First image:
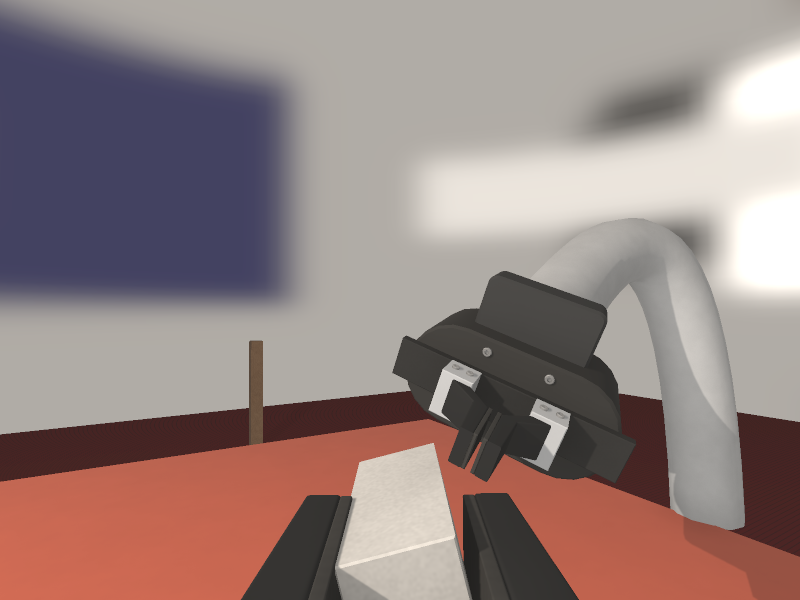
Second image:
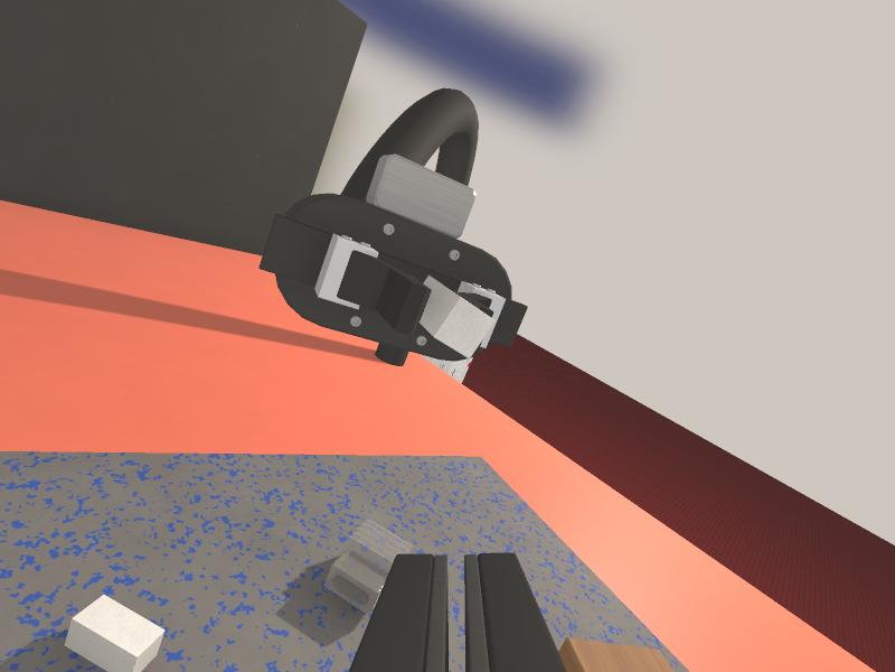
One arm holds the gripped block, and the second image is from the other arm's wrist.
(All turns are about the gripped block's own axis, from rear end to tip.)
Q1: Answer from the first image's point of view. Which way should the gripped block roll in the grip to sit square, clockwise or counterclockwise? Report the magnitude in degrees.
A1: 14° clockwise
